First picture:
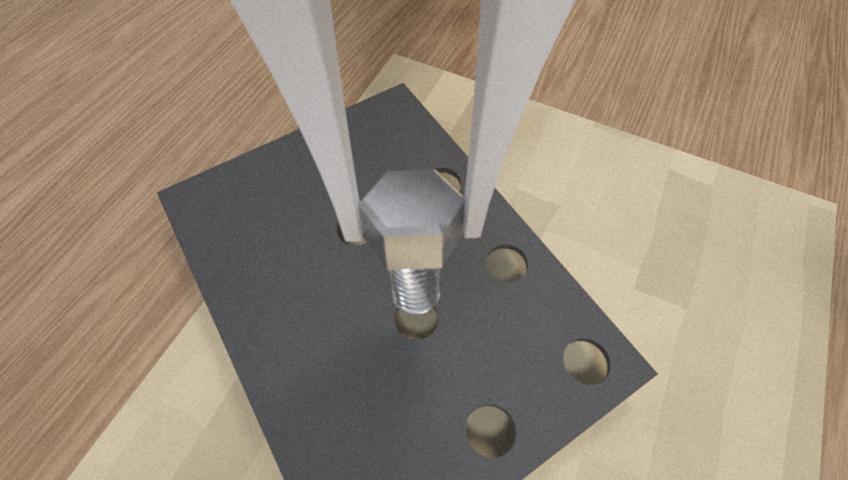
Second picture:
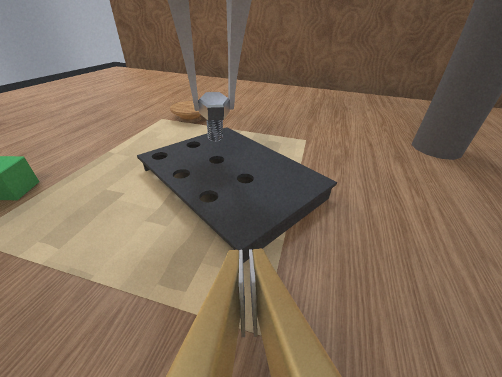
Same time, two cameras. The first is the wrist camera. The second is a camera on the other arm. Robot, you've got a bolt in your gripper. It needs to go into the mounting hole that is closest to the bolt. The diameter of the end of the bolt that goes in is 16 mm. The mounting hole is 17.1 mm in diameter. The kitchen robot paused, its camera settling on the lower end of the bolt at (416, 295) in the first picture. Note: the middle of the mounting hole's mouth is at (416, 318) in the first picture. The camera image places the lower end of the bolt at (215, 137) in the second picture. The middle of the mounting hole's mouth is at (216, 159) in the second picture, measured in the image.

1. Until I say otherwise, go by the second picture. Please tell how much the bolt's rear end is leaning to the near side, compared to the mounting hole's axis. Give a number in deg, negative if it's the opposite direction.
13

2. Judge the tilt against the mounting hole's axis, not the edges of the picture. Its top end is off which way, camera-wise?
Toward the camera.

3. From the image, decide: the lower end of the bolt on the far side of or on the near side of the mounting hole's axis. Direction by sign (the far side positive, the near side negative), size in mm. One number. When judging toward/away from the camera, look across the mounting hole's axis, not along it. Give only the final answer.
1.4

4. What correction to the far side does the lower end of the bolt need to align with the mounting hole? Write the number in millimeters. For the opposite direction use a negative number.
-1.4

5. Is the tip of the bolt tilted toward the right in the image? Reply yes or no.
no
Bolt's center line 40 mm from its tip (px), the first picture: (412, 208)
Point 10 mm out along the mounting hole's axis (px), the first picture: (416, 308)
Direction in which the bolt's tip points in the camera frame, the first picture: [0.01, 0.67, 0.74]
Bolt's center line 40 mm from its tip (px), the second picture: (214, 102)
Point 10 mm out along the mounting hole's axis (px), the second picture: (216, 151)
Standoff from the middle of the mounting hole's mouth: 25.9 mm
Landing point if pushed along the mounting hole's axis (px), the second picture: (216, 159)
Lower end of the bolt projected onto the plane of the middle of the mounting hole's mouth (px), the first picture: (416, 321)
